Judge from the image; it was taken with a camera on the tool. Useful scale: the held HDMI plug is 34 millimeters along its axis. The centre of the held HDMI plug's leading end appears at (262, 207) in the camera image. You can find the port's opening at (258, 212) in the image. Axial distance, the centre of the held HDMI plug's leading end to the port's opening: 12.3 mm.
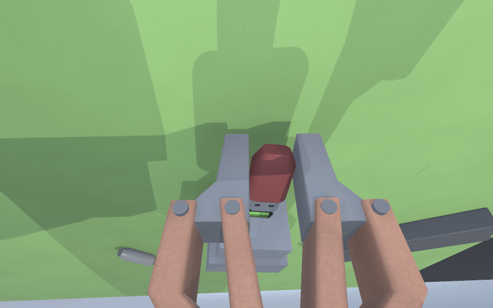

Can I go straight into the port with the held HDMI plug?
Not yet. Tilt the held HDMI plug's tail end 5° right and 14° down in the image, pivoting on its tip. Roll it 3° counterclockwise, as seen from its tail end. Shift the held HDMI plug 0.16 cm right and 0.32 cm up in the image. Then slide it straight in.
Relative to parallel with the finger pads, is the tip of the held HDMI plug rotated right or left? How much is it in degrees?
Left, 7°
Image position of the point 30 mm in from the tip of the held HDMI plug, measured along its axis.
(274, 157)
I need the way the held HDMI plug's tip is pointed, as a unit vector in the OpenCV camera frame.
[-0.12, 0.77, 0.63]
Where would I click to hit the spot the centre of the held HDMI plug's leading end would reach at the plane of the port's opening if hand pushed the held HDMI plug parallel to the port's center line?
(255, 218)
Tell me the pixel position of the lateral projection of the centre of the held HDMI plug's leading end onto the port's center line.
(265, 201)
